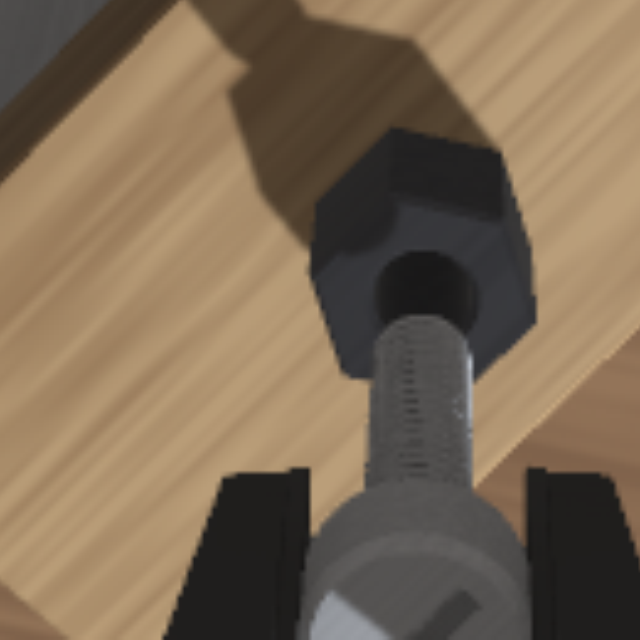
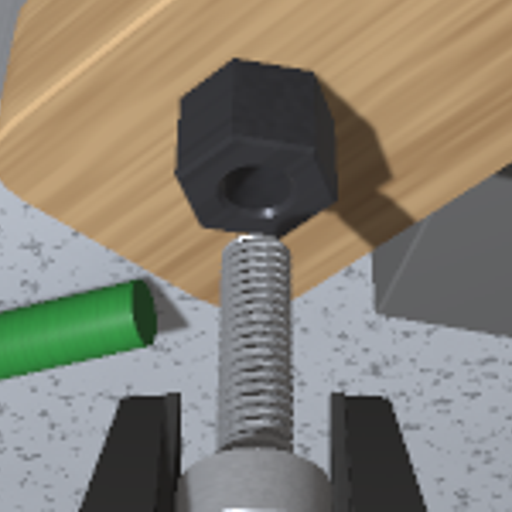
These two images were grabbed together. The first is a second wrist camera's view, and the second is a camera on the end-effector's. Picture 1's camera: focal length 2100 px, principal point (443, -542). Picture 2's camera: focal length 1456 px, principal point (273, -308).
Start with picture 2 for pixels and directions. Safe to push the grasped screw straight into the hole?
Yes. It's lined up and straight, so push it straight in.

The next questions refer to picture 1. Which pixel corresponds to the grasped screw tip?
(421, 357)

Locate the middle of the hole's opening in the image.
(422, 300)

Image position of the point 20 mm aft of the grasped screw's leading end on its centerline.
(416, 585)

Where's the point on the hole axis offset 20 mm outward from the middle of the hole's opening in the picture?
(419, 506)

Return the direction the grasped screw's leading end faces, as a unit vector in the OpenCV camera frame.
[0.00, -0.15, 0.99]

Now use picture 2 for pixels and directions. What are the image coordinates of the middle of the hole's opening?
(256, 191)

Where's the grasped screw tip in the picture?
(256, 254)

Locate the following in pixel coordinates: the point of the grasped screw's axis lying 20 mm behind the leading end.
(254, 494)

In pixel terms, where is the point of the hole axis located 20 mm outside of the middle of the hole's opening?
(254, 410)

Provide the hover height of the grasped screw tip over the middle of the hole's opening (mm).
6 mm

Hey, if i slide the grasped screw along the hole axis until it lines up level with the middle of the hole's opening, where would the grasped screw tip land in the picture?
(256, 191)

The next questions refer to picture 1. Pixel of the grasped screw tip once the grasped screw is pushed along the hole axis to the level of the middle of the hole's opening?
(422, 300)
